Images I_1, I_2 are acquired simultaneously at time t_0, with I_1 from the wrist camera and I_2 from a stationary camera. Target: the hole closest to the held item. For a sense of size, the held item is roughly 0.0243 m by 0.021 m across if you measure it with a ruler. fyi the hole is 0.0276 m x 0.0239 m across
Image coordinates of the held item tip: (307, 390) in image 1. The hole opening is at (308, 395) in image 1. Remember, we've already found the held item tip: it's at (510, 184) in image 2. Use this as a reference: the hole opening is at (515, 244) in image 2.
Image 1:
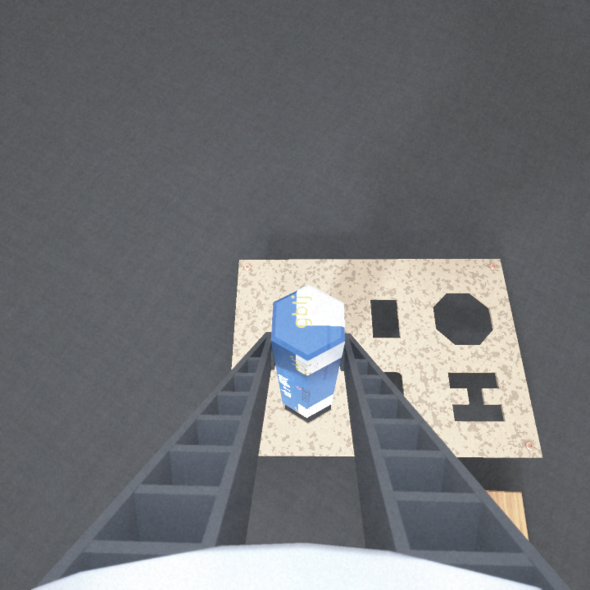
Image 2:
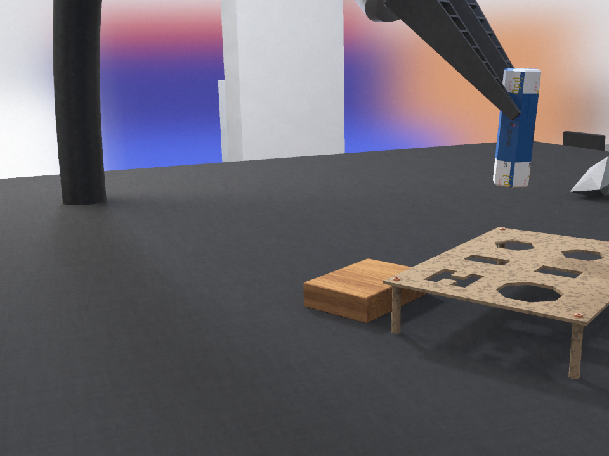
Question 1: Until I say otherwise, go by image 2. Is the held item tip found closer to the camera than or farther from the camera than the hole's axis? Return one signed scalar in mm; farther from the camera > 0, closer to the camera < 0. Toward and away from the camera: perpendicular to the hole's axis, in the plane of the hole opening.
2.8
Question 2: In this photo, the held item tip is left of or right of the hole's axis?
left
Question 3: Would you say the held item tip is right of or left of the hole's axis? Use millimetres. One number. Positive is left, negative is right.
5.1
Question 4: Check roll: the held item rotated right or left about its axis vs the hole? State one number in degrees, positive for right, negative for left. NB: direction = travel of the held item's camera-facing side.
-1
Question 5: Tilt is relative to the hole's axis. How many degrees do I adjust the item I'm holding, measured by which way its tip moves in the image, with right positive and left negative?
3°
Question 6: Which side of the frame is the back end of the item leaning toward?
Right
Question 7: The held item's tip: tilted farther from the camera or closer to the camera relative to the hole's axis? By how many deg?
1° farther
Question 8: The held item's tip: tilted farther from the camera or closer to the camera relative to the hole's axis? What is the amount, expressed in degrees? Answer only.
1° farther
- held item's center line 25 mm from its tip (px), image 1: (307, 372)
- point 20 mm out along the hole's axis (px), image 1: (308, 387)
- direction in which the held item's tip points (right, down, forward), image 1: [0.02, 0.47, 0.88]
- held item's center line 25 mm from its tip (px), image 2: (514, 146)
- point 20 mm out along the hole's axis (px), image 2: (516, 215)
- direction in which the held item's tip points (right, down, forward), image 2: [-0.02, 0.96, 0.28]
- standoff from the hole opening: 39.9 mm
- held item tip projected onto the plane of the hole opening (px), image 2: (507, 243)
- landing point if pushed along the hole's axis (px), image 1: (306, 406)
